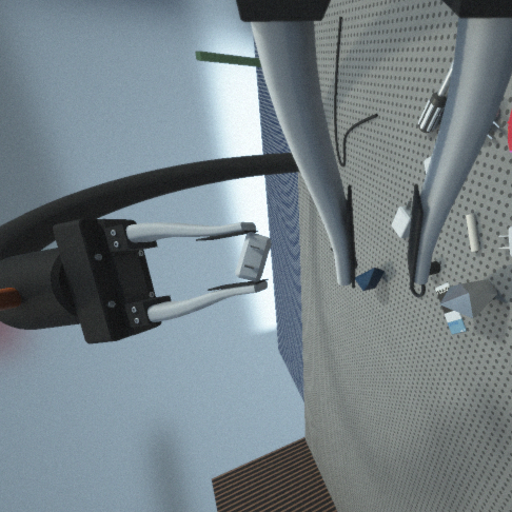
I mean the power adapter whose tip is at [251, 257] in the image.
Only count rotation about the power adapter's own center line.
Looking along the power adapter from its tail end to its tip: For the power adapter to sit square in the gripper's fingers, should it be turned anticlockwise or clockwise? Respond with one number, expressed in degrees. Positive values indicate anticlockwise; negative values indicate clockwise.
-26.4
